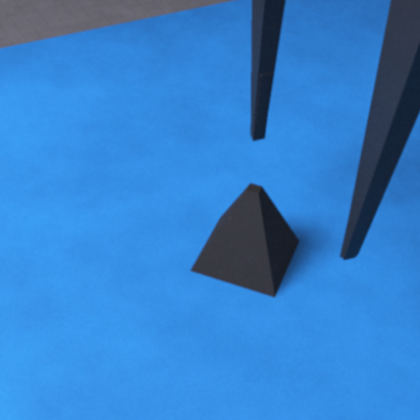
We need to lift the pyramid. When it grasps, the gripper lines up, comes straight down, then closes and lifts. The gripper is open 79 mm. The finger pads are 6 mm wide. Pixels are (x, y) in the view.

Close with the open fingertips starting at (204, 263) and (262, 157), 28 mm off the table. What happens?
It's held firmly, and lifts cleanly.
